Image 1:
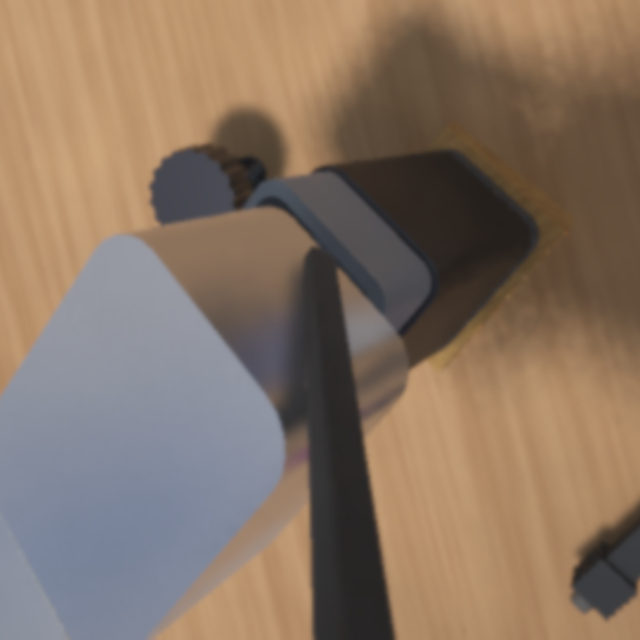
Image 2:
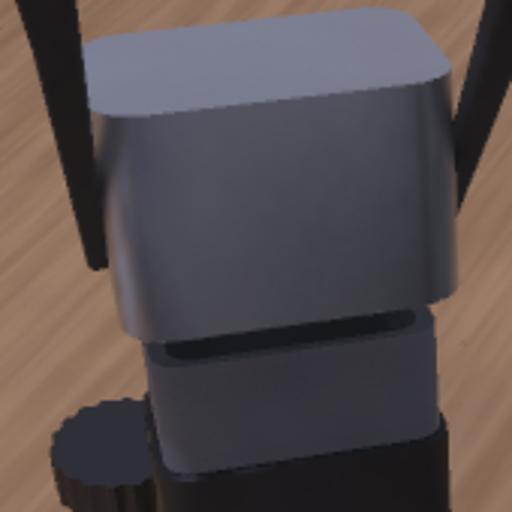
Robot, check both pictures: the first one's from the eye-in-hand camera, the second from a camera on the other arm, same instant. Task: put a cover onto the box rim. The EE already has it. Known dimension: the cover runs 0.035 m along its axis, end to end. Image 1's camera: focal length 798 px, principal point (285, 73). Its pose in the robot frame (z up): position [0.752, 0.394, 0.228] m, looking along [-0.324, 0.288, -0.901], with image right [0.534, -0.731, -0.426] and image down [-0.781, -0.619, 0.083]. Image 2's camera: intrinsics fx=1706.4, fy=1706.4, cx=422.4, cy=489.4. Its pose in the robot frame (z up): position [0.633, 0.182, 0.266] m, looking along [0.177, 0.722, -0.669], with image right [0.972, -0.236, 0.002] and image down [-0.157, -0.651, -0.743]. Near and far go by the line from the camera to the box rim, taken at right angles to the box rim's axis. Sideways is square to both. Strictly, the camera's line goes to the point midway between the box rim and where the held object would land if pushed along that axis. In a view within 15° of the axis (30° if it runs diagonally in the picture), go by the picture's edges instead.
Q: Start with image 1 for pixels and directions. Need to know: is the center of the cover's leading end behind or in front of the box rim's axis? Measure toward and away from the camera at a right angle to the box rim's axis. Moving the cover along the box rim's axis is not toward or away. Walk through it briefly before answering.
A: Image 1: leading end at (257, 377), box rim at (262, 320)
Image 2: leading end at (279, 272), box rim at (281, 306)
Let g be the gap along the axis, d the offset away from image 1's camera, and s the offset downward in image 1
s ≈ 8.6 mm
In image 1 it looks 4.0 mm out along the axis: 0.61 g + 0.79 d - 0.04 s = 4.0
In image 2 it looks 5.4 mm out along the axis: 0.9 g + 0.11 d - 0.41 s = 5.4
Solving: g = 10.2 mm, d = -2.4 mm
Answer: In front
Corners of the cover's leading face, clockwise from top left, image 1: (265, 187), (429, 366), (249, 568), (123, 385)
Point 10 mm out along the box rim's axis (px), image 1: (229, 333)
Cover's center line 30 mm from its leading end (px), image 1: (134, 438)
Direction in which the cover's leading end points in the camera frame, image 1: [0.55, 0.03, 0.83]
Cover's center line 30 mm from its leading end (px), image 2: (261, 88)
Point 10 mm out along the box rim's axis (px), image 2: (276, 251)
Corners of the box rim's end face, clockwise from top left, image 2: (132, 284), (396, 249), (441, 329), (152, 371)
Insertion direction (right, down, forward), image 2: [0.04, 0.85, 0.53]
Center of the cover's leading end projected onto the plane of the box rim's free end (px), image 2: (284, 330)
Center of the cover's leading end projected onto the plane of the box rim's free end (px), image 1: (289, 361)
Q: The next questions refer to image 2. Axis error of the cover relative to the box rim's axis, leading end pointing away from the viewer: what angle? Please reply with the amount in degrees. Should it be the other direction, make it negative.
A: 0
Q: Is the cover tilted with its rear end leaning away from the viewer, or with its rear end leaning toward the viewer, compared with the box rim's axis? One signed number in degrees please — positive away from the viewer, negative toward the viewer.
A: 0
